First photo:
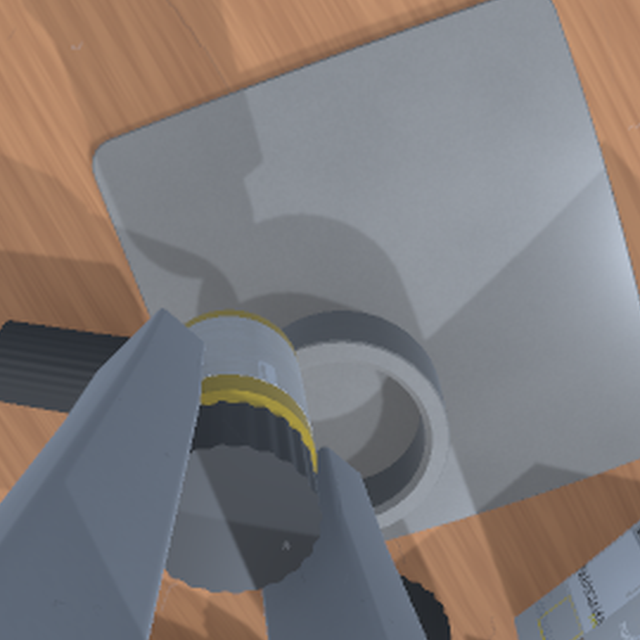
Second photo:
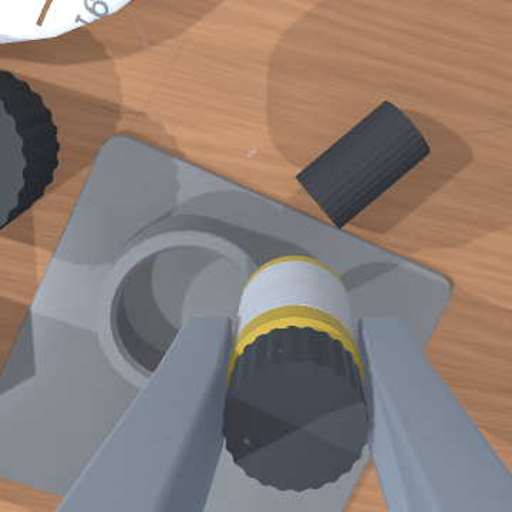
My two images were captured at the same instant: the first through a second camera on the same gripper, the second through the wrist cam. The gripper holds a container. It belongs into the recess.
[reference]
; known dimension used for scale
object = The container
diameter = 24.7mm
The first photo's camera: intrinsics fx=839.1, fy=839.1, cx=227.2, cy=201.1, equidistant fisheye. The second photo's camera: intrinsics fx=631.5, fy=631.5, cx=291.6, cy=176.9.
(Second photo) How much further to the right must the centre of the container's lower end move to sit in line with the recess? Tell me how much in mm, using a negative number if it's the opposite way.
-25.1

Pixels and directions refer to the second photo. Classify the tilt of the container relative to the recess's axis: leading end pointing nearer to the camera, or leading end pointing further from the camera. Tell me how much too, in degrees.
Nearer, 3 deg

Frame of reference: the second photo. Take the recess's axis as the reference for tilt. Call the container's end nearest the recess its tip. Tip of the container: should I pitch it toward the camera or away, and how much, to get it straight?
Away, 3°

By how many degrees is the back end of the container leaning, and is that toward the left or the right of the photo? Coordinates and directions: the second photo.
8°, toward the left.

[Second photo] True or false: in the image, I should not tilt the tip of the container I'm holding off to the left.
False
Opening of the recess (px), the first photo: (339, 444)
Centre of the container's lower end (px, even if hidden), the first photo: (228, 370)
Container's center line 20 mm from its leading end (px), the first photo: (229, 423)
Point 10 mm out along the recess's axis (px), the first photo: (338, 470)
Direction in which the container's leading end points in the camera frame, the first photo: [0.00, -0.22, 0.97]
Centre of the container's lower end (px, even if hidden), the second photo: (294, 303)
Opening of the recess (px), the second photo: (186, 317)
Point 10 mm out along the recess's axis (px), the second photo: (185, 334)
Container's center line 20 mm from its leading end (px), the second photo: (294, 344)
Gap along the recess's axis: 2.7 mm
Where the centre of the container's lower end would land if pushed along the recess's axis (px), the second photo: (293, 299)
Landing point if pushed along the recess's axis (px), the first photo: (231, 365)

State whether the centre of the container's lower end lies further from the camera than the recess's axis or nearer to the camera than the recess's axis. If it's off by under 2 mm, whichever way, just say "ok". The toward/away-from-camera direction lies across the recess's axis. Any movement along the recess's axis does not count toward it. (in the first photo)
Nearer

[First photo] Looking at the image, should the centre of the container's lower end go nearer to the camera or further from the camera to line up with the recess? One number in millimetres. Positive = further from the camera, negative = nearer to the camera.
11.6
